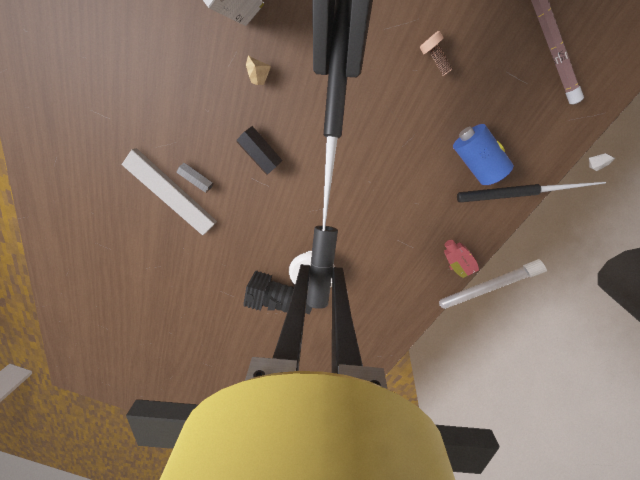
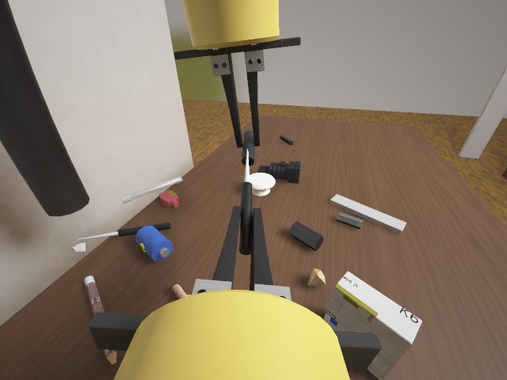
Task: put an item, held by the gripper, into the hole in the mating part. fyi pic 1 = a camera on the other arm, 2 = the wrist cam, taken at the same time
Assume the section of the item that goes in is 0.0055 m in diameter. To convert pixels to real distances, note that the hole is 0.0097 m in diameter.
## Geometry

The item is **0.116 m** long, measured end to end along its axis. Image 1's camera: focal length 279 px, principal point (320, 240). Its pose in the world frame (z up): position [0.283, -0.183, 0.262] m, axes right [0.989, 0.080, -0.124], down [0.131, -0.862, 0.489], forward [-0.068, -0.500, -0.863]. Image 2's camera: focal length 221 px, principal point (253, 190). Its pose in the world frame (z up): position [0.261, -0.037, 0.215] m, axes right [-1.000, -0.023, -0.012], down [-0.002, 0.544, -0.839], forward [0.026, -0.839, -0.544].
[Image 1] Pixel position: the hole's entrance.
(326, 228)
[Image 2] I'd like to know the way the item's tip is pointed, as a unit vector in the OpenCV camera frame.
[-0.01, -0.76, 0.65]
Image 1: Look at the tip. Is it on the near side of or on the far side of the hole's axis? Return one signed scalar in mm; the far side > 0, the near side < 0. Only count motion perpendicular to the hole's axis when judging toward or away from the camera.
-19.1
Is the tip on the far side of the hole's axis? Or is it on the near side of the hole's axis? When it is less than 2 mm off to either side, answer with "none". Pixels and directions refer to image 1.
near side
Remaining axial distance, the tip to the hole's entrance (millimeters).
3.0 mm
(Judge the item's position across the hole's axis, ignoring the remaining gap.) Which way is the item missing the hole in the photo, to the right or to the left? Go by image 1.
It's missing it to the left.
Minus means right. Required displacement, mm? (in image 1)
-1.4 mm
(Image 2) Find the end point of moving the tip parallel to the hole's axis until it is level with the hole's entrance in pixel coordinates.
(247, 147)
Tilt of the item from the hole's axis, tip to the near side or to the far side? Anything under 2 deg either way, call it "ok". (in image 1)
near side
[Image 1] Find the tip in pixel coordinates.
(323, 230)
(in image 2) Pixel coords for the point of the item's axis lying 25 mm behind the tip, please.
(247, 165)
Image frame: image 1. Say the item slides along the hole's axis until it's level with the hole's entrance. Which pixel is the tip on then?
(323, 235)
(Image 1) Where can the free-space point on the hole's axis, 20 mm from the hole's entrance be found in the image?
(330, 196)
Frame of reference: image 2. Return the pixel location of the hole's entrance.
(247, 161)
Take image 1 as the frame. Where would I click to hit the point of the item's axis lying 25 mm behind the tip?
(327, 185)
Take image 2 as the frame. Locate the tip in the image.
(247, 149)
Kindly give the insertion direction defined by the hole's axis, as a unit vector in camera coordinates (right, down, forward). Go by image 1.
[-0.11, 0.95, 0.28]
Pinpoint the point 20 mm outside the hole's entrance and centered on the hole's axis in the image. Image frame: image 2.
(247, 173)
